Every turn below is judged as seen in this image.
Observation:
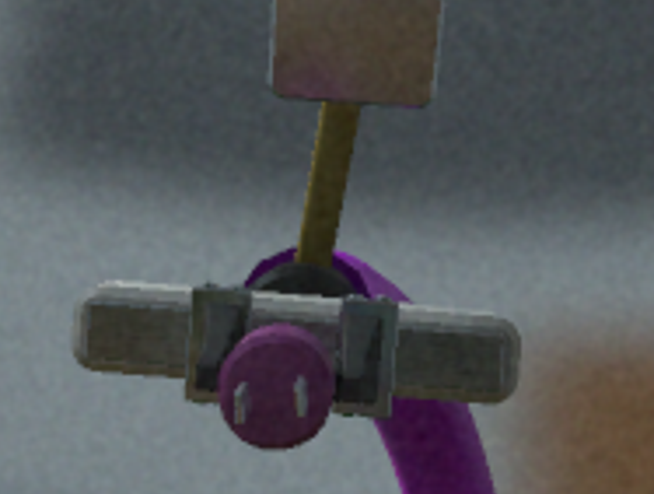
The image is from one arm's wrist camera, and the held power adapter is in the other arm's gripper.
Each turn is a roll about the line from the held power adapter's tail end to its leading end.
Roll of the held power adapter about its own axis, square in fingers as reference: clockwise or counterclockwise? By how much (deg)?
counterclockwise, 10°
